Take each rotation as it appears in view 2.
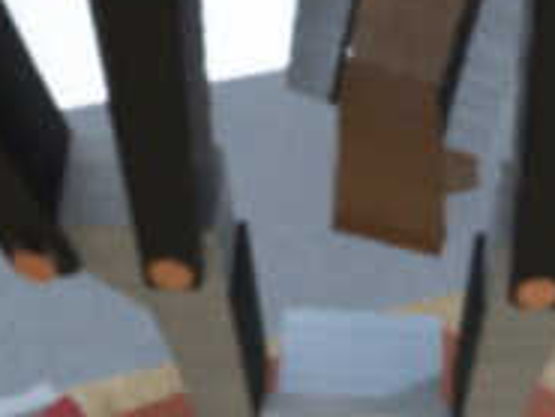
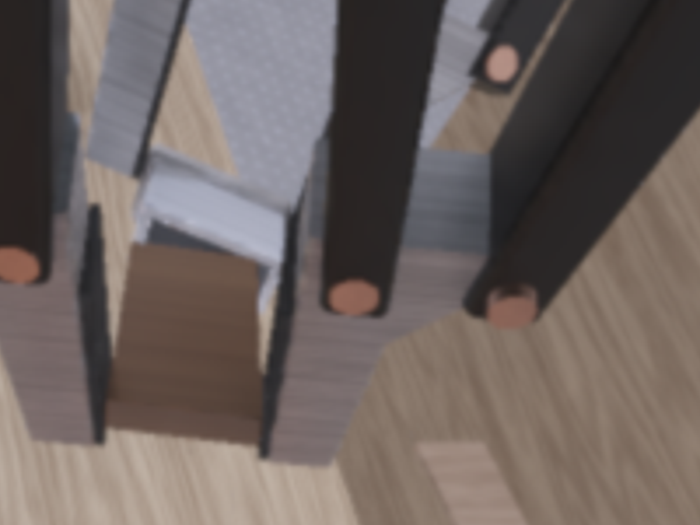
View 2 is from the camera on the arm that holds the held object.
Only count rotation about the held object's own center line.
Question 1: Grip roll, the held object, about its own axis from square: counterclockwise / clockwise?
clockwise
